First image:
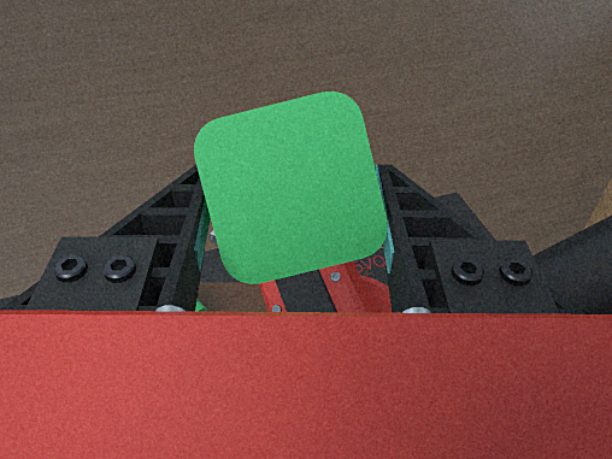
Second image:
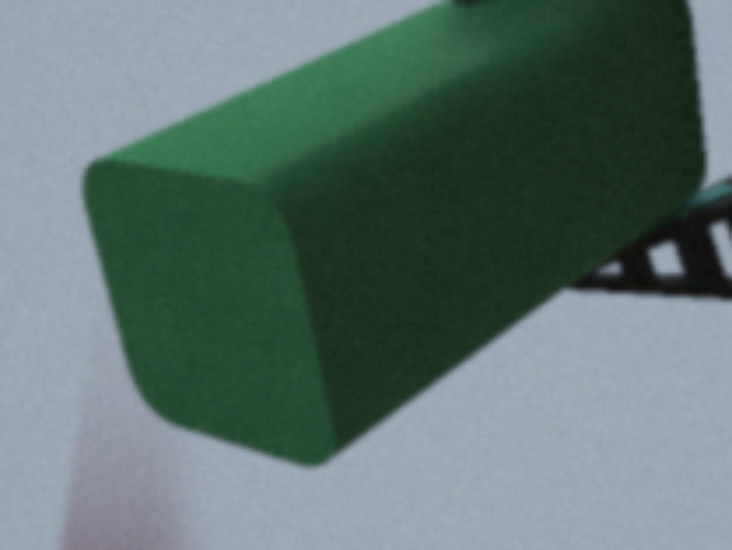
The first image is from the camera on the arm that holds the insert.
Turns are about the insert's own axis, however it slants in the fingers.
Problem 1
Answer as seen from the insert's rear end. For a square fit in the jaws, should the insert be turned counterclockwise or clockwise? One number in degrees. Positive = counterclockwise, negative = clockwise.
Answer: -14
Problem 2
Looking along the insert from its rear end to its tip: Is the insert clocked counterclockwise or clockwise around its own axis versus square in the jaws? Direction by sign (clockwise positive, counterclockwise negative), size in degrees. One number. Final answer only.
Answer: -14
